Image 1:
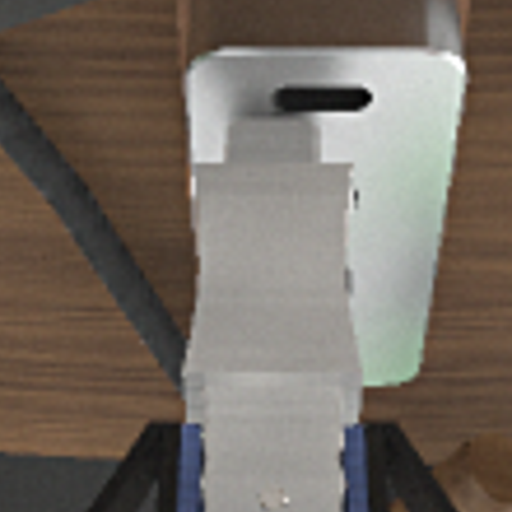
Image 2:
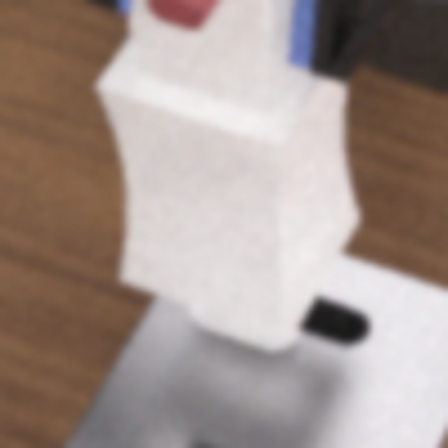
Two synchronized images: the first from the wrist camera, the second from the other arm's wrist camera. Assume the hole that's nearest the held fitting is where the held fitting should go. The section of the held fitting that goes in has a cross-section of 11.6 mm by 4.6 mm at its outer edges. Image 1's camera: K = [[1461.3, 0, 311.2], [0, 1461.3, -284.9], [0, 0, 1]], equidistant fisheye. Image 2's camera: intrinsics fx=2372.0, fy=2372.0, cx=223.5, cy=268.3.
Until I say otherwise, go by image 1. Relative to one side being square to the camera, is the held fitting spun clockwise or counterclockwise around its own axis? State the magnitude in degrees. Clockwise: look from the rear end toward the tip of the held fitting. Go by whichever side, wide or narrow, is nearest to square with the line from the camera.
0 deg
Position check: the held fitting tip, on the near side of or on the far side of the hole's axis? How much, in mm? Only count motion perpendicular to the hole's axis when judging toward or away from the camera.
4.3 mm to the far side
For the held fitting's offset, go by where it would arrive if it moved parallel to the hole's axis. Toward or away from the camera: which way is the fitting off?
Away from the camera
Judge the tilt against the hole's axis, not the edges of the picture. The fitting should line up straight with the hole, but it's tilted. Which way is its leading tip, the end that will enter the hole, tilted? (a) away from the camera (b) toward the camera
a
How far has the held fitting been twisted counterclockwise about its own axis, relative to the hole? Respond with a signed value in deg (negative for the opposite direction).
0
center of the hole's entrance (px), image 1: (322, 98)
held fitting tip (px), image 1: (273, 129)
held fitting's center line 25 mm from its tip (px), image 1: (272, 301)
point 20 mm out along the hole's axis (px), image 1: (326, 237)
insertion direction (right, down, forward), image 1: [-0.02, -0.58, 0.81]
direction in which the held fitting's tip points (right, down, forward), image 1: [-0.02, -0.56, 0.83]
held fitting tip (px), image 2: (245, 322)
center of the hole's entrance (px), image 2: (316, 315)
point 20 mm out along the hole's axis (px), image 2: (311, 192)
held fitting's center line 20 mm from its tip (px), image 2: (237, 194)
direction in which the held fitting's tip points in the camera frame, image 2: [0.04, 0.63, 0.78]
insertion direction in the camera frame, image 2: [0.06, 0.60, 0.80]
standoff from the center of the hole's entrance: 1.2 mm
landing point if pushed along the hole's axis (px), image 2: (245, 329)
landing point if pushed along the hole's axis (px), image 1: (273, 121)
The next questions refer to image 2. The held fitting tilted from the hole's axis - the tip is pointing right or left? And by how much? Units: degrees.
1 deg left
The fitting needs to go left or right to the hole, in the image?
Right
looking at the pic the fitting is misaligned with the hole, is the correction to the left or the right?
to the right
